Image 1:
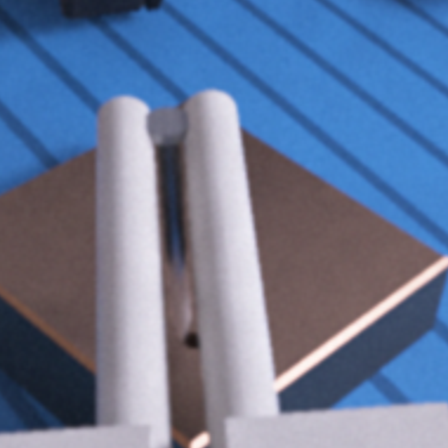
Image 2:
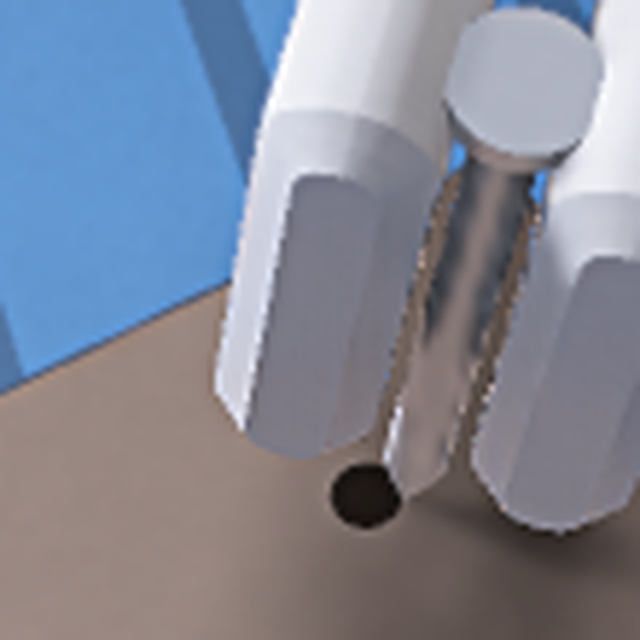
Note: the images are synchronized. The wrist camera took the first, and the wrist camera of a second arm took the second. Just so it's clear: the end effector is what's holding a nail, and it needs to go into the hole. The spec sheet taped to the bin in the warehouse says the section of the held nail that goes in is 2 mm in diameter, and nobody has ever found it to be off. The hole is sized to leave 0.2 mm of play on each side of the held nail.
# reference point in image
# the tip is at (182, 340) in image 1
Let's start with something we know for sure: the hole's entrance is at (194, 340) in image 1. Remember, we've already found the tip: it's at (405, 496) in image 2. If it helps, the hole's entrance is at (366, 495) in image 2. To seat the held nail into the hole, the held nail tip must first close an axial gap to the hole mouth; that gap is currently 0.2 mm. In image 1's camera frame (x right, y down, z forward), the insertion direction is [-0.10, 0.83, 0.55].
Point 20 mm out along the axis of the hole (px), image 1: (217, 185)
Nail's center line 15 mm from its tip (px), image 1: (174, 225)
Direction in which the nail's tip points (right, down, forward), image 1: [0.05, 0.83, 0.56]
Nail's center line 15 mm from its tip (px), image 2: (465, 287)
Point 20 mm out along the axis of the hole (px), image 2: (337, 181)
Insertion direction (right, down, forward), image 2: [0.00, 0.48, 0.88]
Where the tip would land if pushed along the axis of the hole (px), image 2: (405, 498)
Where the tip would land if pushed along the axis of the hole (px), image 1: (182, 341)
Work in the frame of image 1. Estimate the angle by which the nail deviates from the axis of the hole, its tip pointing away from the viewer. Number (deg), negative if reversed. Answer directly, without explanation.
+1
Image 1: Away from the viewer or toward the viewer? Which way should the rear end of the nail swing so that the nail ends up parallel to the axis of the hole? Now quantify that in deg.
1 degree away
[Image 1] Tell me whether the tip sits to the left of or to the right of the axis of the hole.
Left
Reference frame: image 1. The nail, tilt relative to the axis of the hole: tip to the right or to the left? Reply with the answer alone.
Right
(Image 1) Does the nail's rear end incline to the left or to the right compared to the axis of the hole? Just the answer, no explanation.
Left
